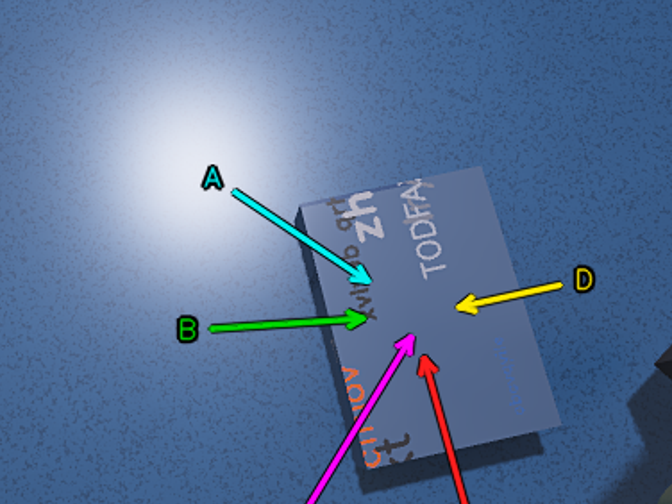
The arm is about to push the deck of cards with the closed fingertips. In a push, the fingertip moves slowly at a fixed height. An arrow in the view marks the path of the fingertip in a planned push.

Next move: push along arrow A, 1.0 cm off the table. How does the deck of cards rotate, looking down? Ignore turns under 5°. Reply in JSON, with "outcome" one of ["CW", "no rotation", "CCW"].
{"outcome": "CW"}
